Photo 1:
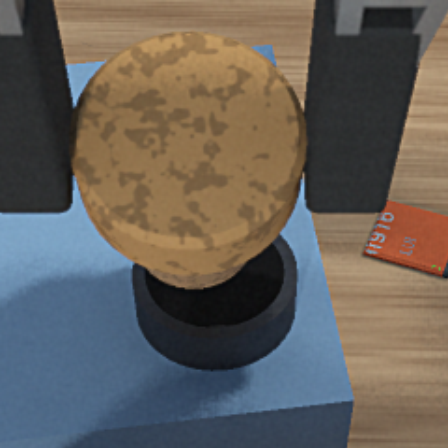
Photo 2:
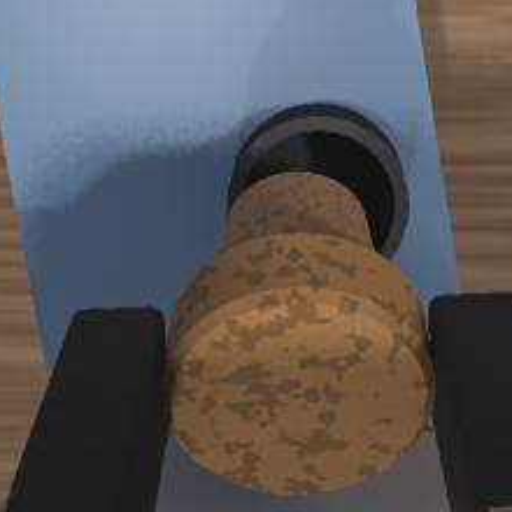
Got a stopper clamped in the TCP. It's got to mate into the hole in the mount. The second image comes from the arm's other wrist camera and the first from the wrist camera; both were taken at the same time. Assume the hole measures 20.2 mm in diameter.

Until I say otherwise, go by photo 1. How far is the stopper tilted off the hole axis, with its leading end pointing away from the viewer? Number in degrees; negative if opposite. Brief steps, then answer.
Leading end at x=193, y=229
20 mm back along its center line: x=189, y=160
If it were straight, that would be at x=187, y=115
The difference has a component of 38.1 px toward the viewer
At about 5.87 px/mm, that's 38.1 / 5.87 = 6.5 mm
Its rear end leans asin(6.5 / 20) = 19° that way, so its leading end points away from the viewer
=> 19
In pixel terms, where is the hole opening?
x=214, y=271
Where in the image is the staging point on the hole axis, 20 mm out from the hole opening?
x=211, y=169
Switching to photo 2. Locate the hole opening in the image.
x=318, y=206
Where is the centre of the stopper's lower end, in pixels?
x=296, y=231
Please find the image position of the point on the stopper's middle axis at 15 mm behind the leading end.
x=298, y=319
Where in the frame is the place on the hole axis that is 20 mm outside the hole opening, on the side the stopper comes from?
x=318, y=263
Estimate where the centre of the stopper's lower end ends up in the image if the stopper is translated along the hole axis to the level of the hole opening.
x=298, y=207
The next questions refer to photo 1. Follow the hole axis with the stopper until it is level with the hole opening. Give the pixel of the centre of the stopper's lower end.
x=196, y=272
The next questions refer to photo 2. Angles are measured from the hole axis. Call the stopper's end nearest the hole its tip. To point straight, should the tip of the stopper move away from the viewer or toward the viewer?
away
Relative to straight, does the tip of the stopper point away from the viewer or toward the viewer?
toward
